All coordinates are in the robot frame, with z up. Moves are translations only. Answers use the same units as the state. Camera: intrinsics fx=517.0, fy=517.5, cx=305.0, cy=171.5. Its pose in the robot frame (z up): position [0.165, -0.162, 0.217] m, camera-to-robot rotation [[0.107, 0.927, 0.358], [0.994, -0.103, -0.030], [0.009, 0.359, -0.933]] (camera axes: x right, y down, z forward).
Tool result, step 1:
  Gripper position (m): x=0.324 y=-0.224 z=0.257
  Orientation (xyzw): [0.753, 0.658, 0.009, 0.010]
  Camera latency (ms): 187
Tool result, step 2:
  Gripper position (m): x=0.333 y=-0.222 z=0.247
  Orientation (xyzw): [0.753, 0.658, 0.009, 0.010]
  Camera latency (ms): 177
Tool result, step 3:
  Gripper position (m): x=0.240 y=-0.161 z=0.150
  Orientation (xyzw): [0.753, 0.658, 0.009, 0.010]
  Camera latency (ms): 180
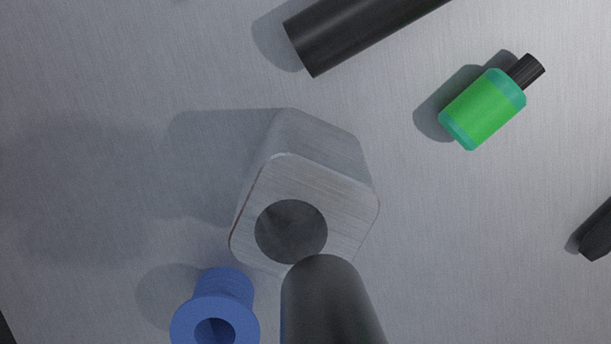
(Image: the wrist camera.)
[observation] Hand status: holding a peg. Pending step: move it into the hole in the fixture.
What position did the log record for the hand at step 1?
x=0.324 y=-0.224 z=0.257
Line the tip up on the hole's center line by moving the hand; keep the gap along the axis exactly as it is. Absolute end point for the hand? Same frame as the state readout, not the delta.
x=0.234 y=-0.170 z=0.150
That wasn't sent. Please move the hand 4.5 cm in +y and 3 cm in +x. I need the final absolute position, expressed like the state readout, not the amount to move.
x=0.270 y=-0.116 z=0.150
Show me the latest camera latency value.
180 ms
